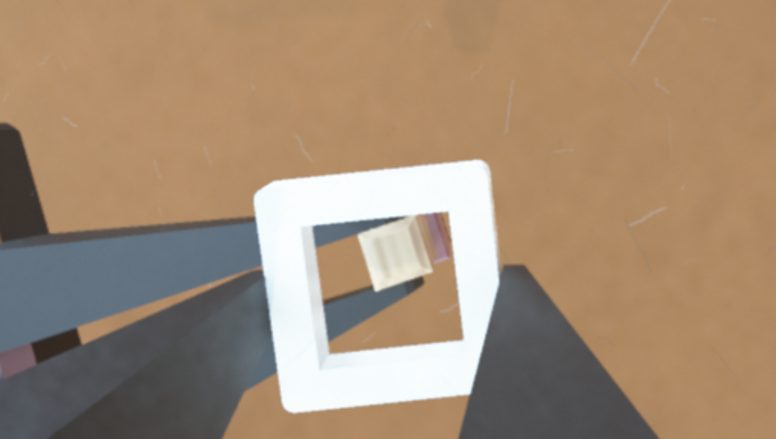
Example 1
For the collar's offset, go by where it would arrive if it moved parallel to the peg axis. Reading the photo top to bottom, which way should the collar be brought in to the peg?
Toward the top

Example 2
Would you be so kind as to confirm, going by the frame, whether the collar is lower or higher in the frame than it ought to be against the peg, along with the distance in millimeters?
Lower, 2.1 mm

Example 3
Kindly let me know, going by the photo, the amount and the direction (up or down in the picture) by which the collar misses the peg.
Down, 2.1 mm

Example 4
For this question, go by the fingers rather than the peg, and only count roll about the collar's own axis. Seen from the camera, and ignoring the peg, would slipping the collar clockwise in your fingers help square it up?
Yes

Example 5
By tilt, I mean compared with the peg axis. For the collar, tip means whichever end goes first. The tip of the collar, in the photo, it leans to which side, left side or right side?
right

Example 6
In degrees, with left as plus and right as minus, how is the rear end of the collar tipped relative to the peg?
+7°

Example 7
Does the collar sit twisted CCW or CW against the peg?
It sits twisted 12° CW.

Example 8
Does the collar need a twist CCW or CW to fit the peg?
It needs a 12° twist CCW.

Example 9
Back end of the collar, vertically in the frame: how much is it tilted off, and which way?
12°, down

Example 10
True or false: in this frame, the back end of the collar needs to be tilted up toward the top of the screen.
True
